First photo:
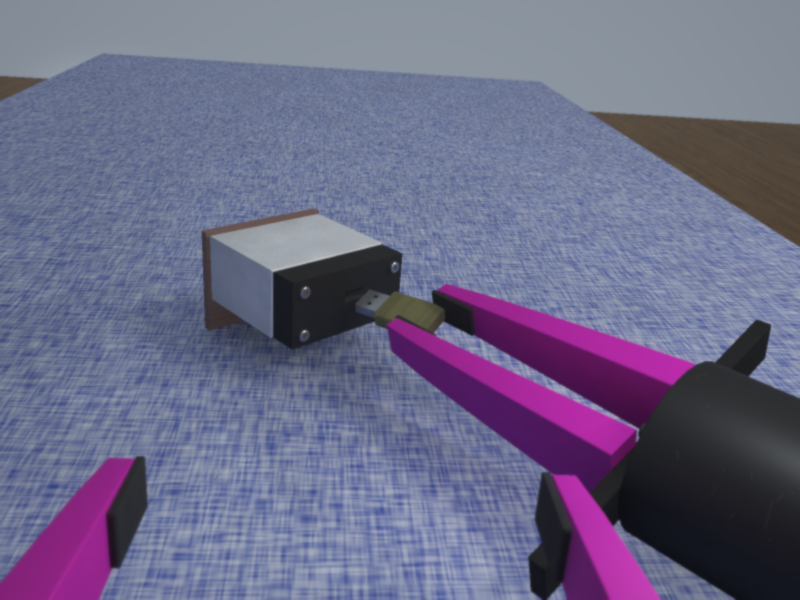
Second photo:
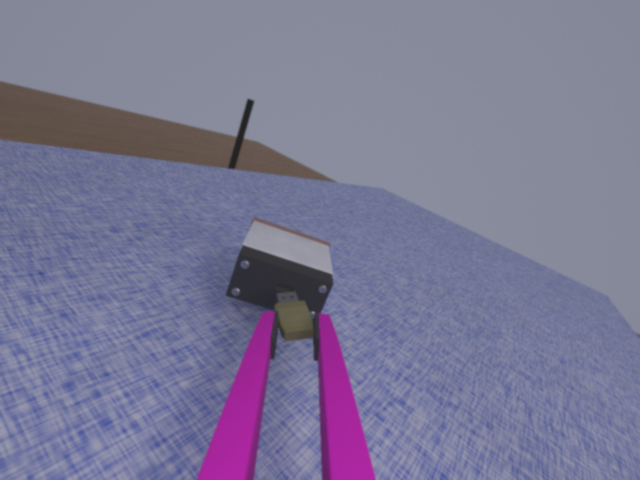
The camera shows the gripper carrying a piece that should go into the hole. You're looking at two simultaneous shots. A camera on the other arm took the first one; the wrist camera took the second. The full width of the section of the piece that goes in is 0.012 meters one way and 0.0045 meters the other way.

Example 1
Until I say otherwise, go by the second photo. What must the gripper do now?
Swing the piece's tail end 15 deg left and 3 deg to the near side, pivoting on its leading end. Twist it 17 deg clockwise, as seen from its tail end. Shift the piece 2.1 mm to the near side. Then slide it straight in.
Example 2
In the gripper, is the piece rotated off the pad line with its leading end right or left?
Left
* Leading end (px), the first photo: (362, 300)
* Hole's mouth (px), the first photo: (356, 294)
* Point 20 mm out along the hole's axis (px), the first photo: (386, 310)
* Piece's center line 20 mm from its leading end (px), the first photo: (400, 312)
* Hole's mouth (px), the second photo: (286, 289)
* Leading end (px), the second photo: (285, 295)
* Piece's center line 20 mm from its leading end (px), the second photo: (292, 314)
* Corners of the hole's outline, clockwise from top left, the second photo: (277, 283), (296, 289), (294, 295), (275, 289)
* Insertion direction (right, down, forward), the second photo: [-0.04, -0.36, 0.93]
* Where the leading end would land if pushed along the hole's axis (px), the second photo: (286, 292)
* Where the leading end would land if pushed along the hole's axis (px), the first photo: (357, 297)
